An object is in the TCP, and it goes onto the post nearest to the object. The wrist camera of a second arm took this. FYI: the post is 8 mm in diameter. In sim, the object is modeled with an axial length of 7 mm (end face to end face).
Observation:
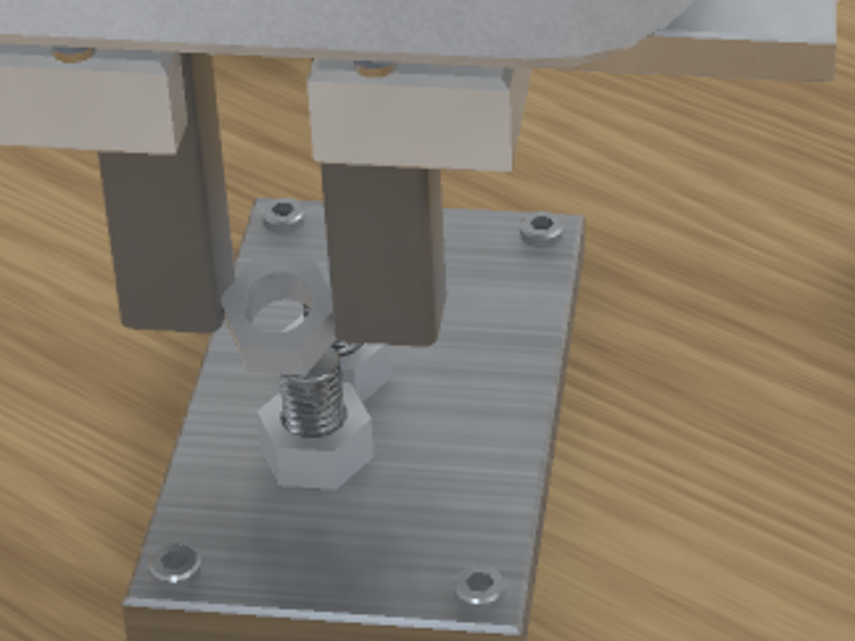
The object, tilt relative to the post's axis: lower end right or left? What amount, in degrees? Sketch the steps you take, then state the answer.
Lower end at (284, 329)
10 mm back along its center line: (274, 289)
If it were straight, that would be at (278, 267)
The difference has a component of 6.0 px left
At about 8.13 px/mm, that's 6.0 / 8.13 = 0.7 mm
Its top leans asin(0.7 / 10) = 4° that way, so its lower end points right
Answer: 4 degrees right
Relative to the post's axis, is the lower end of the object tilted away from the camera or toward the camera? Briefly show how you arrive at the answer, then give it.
If it were straight, the object would be seen about 50° from end-on
It's seen about 30° from end-on
Its top leans 50 - 30 = 20° toward the camera, so its lower end points away from the camera
Answer: Away
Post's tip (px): (309, 360)
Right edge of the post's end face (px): (339, 357)
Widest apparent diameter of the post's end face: 61 px
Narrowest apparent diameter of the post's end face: 40 px
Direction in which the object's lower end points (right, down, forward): [0.07, 0.61, 0.79]
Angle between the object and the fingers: 20 degrees
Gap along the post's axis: 3.3 mm
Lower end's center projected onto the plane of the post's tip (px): (286, 349)
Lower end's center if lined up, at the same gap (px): (307, 340)
